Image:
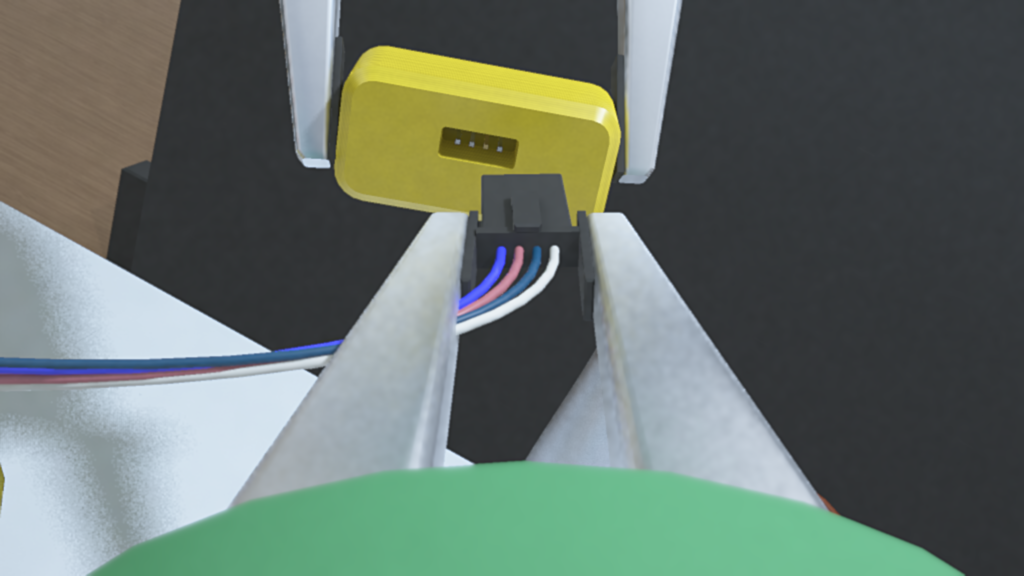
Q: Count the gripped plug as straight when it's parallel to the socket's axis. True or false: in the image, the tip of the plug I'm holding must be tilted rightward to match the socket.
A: True
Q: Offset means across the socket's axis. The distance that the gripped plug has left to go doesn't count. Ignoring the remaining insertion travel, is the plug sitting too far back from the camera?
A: Yes.
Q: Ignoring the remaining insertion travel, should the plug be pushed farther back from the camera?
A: No.
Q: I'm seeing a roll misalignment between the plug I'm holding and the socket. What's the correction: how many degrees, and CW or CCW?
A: 10° CW
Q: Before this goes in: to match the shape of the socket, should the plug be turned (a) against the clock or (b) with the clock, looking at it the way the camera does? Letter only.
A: b
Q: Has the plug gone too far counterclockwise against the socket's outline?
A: Yes
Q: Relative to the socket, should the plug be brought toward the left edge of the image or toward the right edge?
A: It should be brought toward the left edge.
